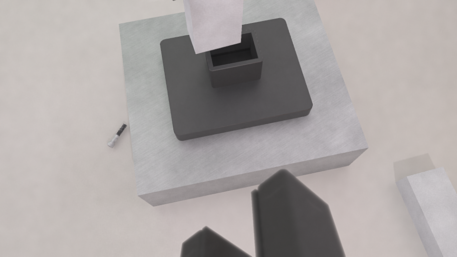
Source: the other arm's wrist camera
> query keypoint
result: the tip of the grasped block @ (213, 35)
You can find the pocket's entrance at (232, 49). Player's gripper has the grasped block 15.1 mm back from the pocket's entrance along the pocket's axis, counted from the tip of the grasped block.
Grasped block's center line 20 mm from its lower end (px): (213, 18)
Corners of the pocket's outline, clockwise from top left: (207, 40), (251, 32), (258, 58), (213, 66)
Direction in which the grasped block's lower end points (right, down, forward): [-0.01, 0.41, 0.91]
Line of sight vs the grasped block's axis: 39 degrees
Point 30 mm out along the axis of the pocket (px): (232, 26)
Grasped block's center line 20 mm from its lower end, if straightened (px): (212, 19)
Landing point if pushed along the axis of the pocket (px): (214, 46)
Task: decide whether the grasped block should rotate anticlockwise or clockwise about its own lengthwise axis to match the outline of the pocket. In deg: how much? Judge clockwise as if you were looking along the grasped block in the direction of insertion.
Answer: 6 degrees clockwise
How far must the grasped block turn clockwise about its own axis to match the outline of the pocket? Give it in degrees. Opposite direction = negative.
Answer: 6
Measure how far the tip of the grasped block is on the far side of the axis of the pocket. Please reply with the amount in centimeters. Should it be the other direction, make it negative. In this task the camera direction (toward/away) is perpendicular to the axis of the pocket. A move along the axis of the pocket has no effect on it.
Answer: 0.38
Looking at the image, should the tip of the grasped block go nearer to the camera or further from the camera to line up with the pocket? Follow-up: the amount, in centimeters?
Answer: 0.38 cm nearer
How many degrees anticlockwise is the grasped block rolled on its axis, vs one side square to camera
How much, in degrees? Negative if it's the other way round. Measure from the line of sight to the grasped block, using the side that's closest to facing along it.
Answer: 15
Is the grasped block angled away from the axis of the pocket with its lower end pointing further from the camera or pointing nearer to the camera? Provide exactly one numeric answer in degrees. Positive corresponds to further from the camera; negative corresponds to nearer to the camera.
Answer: -2
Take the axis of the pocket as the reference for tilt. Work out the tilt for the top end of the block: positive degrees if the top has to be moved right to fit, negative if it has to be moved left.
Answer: -2°
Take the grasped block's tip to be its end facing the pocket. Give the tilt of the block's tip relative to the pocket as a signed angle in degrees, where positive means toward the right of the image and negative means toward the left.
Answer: -2°
